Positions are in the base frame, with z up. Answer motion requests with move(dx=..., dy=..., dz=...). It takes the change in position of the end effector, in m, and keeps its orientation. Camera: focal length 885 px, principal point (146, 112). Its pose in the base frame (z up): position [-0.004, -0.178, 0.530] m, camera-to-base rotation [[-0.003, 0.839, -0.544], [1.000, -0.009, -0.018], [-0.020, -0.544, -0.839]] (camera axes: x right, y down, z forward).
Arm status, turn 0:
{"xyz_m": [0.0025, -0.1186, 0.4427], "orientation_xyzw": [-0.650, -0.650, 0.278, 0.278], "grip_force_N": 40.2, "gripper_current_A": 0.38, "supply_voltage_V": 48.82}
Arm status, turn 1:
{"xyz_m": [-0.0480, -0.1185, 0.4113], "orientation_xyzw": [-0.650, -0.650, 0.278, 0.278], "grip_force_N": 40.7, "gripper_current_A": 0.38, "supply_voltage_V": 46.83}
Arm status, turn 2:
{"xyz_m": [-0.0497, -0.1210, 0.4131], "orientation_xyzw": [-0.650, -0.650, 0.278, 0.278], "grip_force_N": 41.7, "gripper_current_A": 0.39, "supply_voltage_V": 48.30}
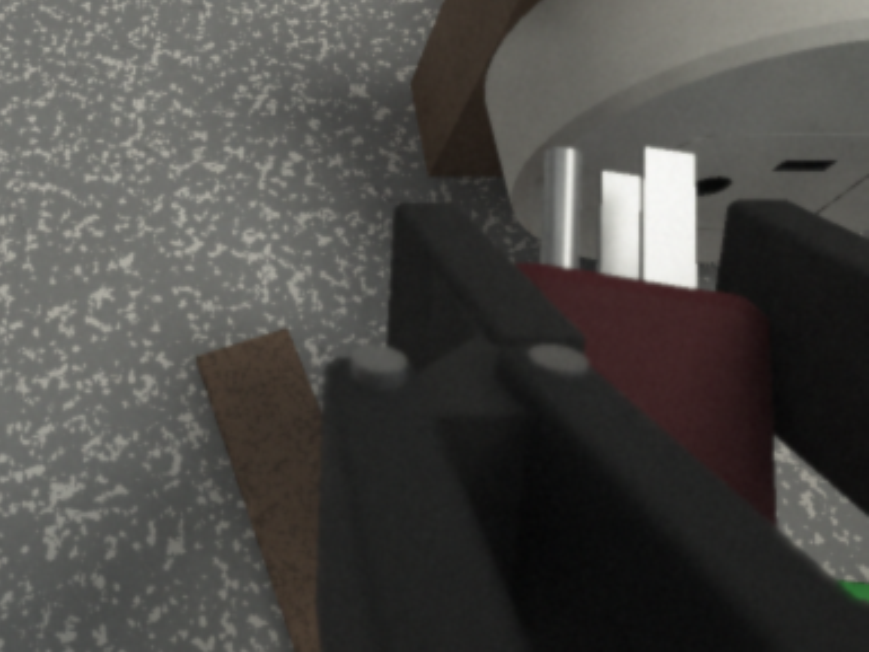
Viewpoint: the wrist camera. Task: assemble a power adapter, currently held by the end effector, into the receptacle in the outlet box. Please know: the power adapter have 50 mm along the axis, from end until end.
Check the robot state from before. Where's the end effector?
[-0.0497, -0.1210, 0.4131]
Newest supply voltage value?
48.30 V
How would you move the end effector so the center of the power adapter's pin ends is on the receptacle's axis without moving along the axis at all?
move(dx=0.0000, dy=0.0284, dz=-0.0143)
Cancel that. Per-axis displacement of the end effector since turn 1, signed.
[-0.0017, -0.0025, 0.0018]
